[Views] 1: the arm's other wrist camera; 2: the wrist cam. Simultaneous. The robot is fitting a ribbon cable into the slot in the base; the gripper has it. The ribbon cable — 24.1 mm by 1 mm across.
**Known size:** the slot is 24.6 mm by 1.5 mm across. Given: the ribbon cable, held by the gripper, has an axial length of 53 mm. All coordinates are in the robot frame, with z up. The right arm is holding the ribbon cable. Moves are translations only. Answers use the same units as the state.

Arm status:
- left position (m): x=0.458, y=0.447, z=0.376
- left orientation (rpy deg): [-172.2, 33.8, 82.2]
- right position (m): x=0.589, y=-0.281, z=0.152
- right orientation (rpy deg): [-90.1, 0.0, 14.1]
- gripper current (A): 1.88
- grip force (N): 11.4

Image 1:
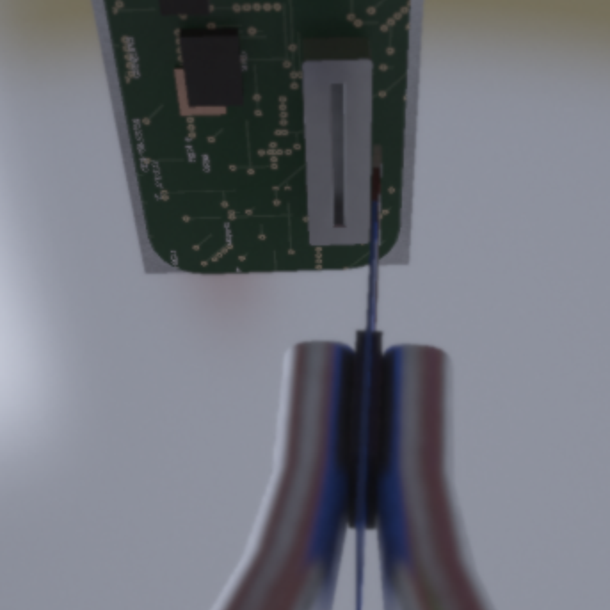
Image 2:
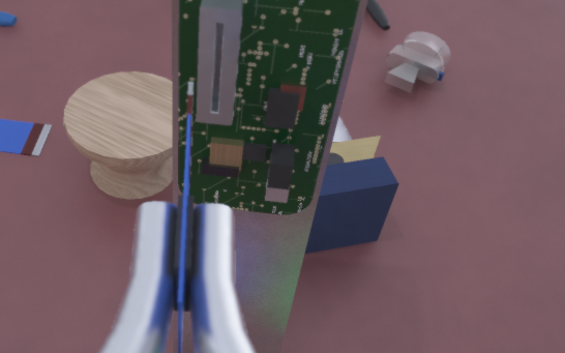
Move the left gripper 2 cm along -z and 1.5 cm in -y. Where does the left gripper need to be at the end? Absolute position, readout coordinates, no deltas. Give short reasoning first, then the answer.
Now at x=0.458, y=0.447, z=0.376
Move by x=0.000, y=-0.015, z=-0.020
x: 0.458 + 0.000 = 0.458
y: 0.447 - 0.015 = 0.432
z: 0.376 - 0.020 = 0.356
Answer: x=0.458, y=0.432, z=0.356
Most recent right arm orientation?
[-90.1, 0.0, 14.1]
